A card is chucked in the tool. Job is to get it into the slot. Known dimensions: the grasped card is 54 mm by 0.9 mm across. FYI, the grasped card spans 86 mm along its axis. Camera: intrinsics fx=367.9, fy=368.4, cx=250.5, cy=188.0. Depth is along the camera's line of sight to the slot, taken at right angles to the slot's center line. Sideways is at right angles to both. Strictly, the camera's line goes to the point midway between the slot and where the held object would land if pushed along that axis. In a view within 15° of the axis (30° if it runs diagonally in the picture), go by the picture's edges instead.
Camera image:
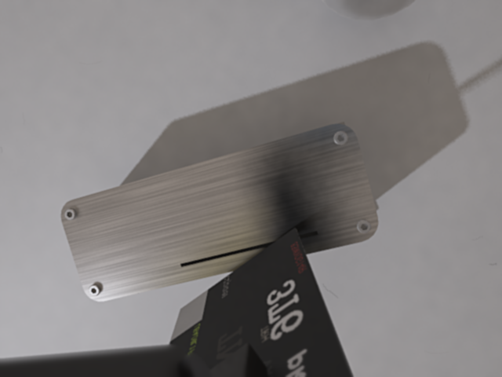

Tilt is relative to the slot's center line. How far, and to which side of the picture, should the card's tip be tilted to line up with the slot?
11.5° to the right
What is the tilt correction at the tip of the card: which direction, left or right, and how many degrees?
Right, 11.5°
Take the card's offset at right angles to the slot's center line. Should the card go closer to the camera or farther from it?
Closer
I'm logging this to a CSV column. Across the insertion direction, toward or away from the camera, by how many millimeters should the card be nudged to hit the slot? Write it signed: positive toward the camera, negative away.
8
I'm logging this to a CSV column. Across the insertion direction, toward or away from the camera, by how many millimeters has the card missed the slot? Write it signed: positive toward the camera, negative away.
-8
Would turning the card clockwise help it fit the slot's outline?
Yes.
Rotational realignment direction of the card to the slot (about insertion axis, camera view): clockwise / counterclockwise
clockwise
